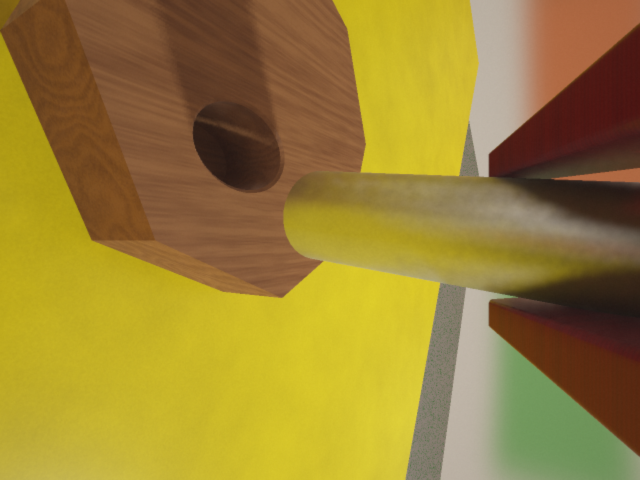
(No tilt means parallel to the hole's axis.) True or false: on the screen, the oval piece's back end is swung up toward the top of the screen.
False
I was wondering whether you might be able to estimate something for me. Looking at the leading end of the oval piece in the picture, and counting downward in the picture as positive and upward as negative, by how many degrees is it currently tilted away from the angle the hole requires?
-7°
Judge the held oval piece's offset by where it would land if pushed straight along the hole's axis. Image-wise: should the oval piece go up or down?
Up
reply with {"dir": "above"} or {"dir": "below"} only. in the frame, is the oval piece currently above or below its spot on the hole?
{"dir": "below"}
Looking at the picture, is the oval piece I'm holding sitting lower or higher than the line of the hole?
lower
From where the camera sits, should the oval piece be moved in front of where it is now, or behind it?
in front
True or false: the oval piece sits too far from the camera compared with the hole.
True
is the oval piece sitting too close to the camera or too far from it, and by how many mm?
too far from the camera, 2.4 mm
